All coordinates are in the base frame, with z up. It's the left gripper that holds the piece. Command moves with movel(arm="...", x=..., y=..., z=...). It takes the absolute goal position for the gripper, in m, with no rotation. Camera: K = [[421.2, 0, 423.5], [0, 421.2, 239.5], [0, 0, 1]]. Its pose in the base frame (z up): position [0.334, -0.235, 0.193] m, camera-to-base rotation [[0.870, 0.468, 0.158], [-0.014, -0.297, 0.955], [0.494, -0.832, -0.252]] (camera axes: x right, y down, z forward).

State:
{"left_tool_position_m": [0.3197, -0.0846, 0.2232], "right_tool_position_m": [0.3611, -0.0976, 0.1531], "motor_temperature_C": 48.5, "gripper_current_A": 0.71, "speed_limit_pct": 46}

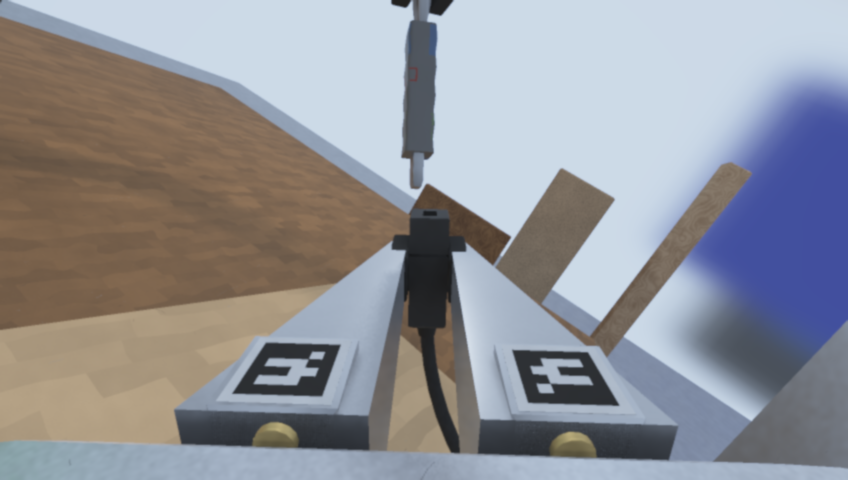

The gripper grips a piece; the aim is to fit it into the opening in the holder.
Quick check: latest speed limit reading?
46%

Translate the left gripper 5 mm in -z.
movel(arm="left", x=0.3197, y=-0.0846, z=0.2182)
